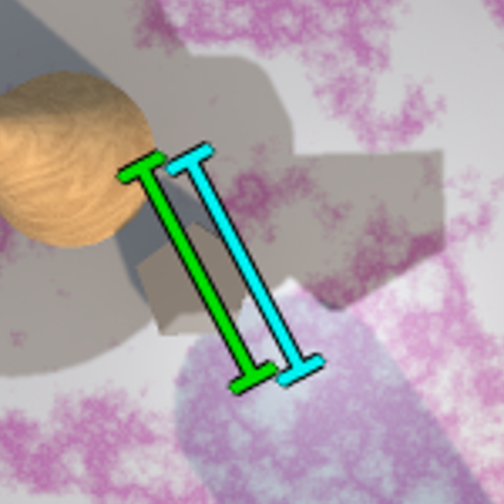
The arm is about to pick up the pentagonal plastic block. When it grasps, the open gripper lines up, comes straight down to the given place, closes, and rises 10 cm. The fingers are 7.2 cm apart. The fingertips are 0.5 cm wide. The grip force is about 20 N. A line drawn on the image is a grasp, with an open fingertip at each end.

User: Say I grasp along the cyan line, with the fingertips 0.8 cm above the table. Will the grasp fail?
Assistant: Yes.
